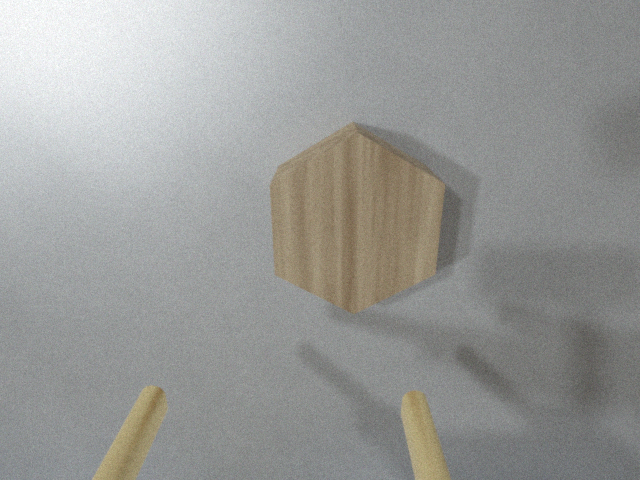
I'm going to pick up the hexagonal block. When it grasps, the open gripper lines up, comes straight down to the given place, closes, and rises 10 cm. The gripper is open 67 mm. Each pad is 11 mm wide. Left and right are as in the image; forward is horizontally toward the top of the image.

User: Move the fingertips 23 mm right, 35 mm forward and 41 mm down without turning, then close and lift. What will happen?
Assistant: The fingers miss it, and close on air.

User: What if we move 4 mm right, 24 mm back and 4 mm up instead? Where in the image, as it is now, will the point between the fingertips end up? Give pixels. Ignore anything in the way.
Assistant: [299, 473]

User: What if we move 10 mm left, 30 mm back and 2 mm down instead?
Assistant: [256, 468]
